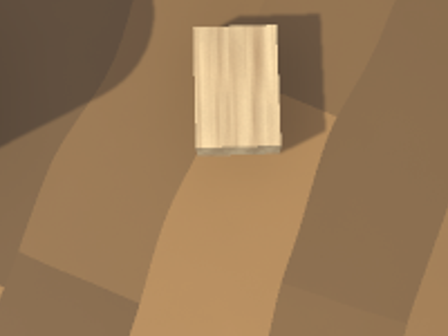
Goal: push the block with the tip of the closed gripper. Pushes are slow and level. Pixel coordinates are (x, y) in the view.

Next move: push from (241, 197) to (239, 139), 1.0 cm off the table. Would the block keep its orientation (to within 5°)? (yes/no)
yes
